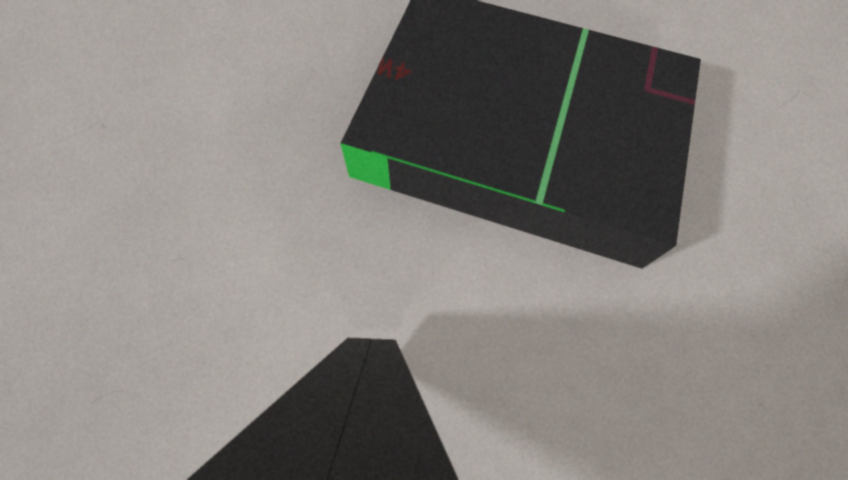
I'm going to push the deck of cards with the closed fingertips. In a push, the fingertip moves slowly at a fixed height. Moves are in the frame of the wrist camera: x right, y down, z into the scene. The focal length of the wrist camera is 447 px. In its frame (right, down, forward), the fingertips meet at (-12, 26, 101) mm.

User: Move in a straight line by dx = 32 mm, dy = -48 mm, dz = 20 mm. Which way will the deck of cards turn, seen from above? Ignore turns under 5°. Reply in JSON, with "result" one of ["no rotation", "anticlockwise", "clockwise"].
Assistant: {"result": "no rotation"}
